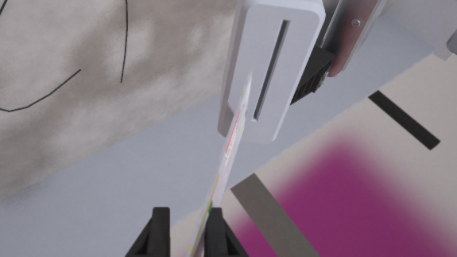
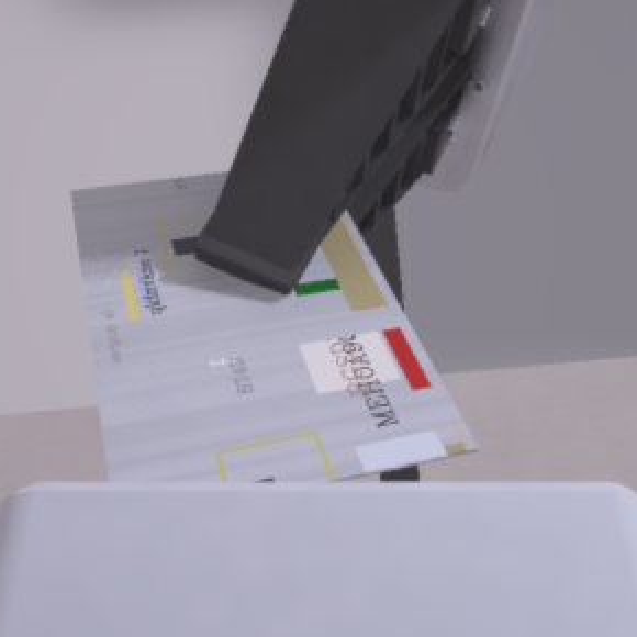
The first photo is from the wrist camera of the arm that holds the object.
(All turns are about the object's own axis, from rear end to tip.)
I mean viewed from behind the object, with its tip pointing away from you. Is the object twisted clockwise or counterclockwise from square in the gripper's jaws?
Counterclockwise
